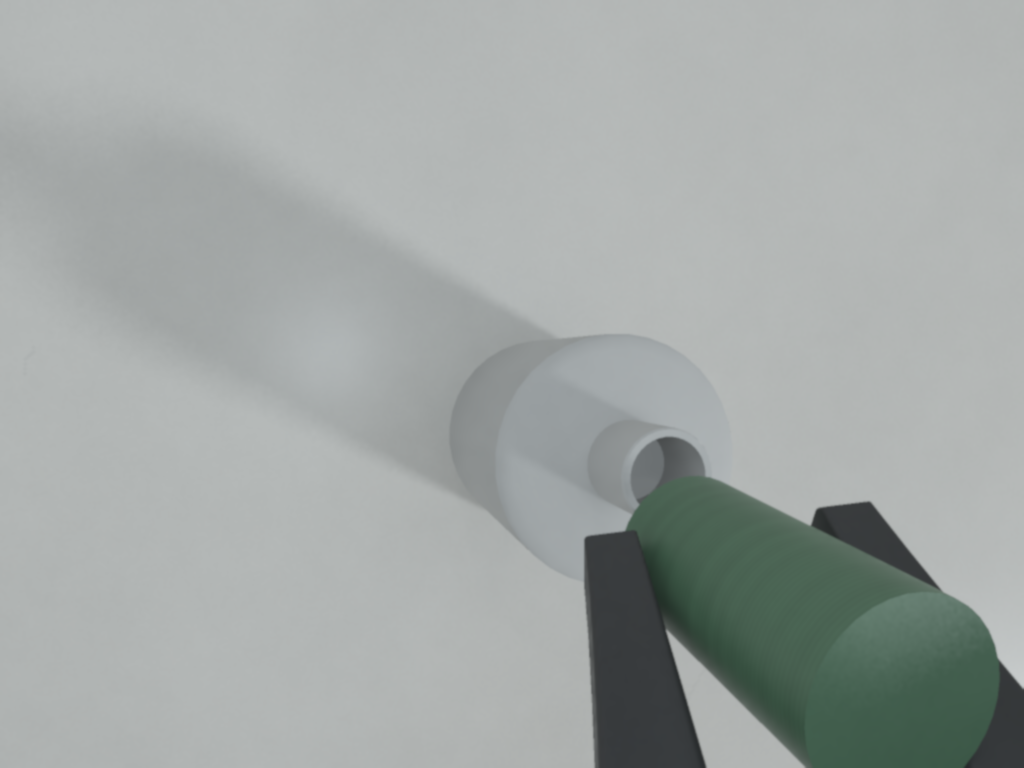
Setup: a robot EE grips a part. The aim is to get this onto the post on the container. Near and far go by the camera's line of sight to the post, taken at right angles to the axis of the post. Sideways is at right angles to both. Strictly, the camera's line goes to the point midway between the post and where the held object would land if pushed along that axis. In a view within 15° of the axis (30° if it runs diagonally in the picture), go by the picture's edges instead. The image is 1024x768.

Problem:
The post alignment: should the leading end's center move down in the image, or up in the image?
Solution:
up
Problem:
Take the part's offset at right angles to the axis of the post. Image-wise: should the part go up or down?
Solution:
Up
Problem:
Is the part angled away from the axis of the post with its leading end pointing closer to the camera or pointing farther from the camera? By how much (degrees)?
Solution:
closer, 4 deg
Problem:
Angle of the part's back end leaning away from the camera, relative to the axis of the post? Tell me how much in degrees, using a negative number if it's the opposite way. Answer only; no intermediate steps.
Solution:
4
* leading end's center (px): (687, 546)
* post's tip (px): (668, 477)
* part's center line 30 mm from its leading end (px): (889, 691)
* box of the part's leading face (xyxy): [619, 475, 752, 616]
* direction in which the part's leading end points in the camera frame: [-0.26, -0.14, 0.96]
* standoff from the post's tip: 7 mm
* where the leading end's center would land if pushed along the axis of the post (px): (662, 533)
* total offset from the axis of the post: 7 mm
